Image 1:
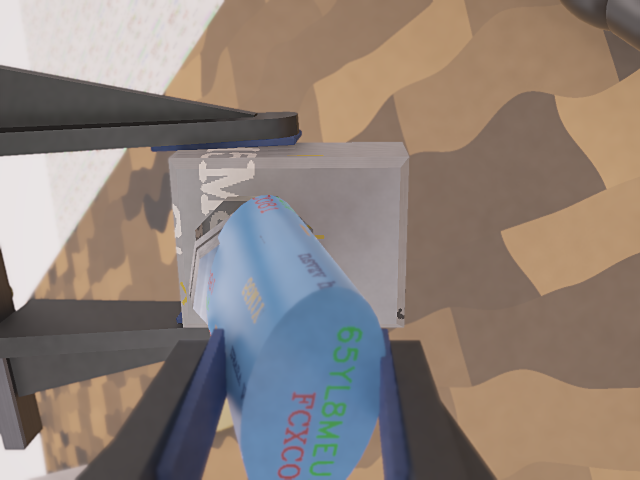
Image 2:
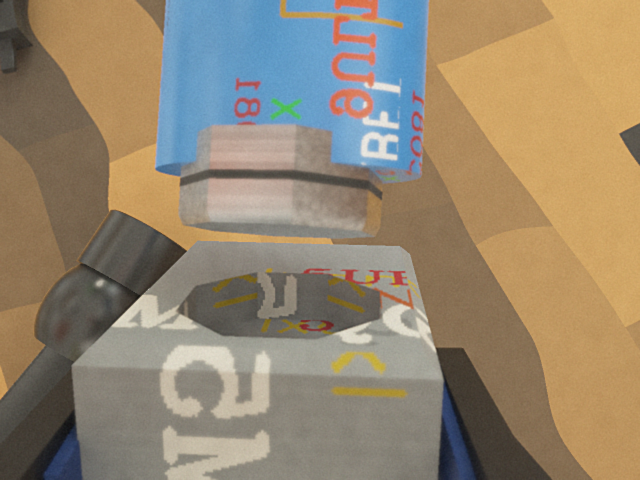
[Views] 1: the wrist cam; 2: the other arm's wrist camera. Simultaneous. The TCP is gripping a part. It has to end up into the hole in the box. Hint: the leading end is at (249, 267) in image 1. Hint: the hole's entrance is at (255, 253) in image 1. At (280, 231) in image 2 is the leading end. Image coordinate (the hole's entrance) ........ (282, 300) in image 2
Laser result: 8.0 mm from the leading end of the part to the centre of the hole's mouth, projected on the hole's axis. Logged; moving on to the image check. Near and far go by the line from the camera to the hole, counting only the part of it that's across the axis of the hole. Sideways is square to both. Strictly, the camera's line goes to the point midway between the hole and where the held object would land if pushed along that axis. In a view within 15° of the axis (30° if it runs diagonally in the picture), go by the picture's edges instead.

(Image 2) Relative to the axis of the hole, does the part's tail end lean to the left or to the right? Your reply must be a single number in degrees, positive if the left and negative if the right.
-3
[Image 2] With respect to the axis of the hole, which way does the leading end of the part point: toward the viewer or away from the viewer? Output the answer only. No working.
toward
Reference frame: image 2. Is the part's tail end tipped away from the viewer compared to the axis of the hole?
yes
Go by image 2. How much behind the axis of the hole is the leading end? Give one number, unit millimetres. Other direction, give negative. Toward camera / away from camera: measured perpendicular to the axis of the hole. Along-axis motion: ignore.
0.0
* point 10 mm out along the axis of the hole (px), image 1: (248, 272)
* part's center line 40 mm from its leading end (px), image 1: (306, 388)
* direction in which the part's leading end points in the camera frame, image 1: [-0.27, -0.33, 0.91]
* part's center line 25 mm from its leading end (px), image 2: (293, 6)
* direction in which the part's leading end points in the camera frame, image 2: [-0.05, 1.00, -0.06]
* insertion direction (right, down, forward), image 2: [-0.01, 0.97, 0.24]
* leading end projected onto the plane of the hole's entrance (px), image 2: (280, 300)
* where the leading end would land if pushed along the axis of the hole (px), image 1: (255, 252)
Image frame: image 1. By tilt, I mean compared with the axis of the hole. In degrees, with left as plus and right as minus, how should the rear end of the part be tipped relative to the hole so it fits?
+16°
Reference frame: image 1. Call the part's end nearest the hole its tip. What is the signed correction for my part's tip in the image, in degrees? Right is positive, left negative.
16°
